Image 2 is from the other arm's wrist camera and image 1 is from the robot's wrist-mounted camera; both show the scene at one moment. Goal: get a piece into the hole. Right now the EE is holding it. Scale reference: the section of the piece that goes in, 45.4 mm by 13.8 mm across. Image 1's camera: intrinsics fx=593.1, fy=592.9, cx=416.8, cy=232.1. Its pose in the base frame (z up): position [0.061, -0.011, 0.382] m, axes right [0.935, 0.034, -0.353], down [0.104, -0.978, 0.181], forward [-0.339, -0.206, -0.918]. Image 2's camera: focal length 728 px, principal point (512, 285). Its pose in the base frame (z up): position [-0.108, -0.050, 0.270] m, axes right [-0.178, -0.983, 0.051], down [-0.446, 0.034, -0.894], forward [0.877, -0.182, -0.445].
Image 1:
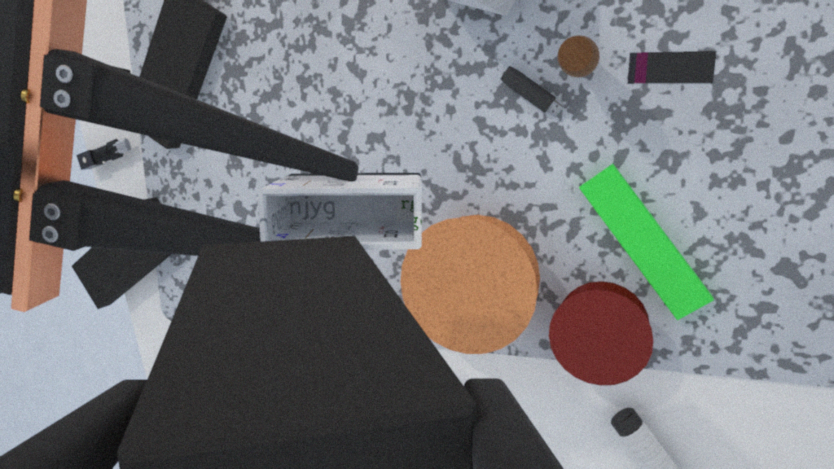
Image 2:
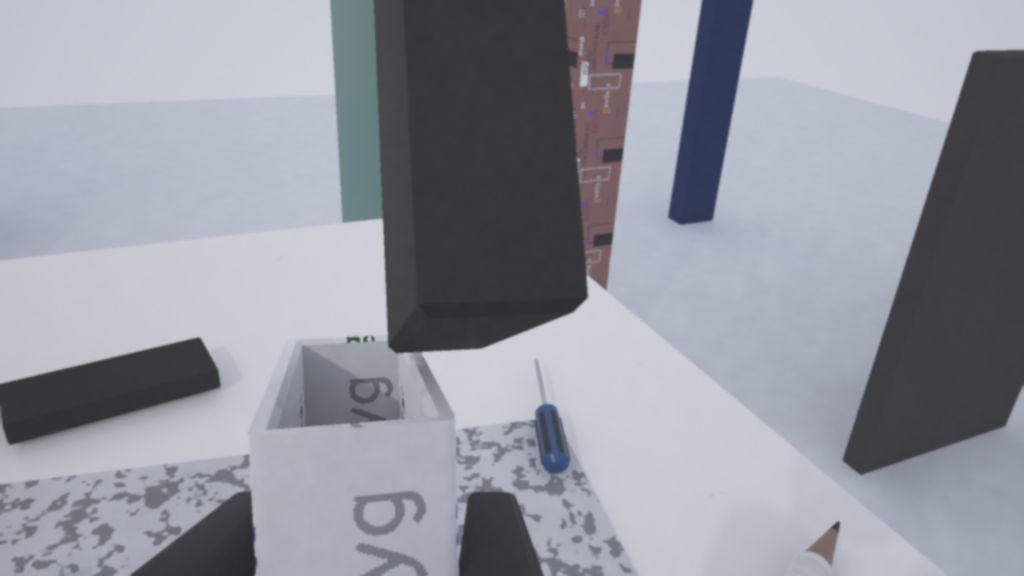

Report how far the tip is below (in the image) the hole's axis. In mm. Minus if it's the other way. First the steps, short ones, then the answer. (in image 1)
Tip at (282, 261), hole at (340, 219)
Gap along the axis ≈ 6.6 mm
Pushed straight in, it lands at (286, 256)
Its miss has a component of 36.9 px toward the bottom of the picture
Scale that way ≈ 3.07 px/mm
Offset = 36.9 / 3.07 = 12.0 mm
=> 12.0
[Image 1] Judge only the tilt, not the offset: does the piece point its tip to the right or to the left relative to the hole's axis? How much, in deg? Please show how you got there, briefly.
Tip at (282, 261)
50 mm back along its center line: (289, 315)
If it were straight, that would be at (231, 317)
The difference has a component of 56.2 px to the right
At about 4.37 px/mm, that's 56.2 / 4.37 = 12.9 mm
Its back end leans asin(12.9 / 50) = 15° that way, so its tip points to the left
=> Left, 15°
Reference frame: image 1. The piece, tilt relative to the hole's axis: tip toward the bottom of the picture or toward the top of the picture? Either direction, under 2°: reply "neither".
neither
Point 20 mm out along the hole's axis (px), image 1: (330, 232)
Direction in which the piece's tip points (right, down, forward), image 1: [-0.25, -0.20, 0.95]
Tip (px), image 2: (463, 338)
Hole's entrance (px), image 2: (351, 369)
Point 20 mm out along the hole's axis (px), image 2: (345, 214)
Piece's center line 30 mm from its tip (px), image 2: (448, 77)
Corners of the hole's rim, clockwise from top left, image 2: (301, 340), (397, 335), (430, 414), (274, 427)
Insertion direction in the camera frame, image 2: [0.01, 0.99, 0.11]
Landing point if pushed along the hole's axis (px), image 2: (464, 397)
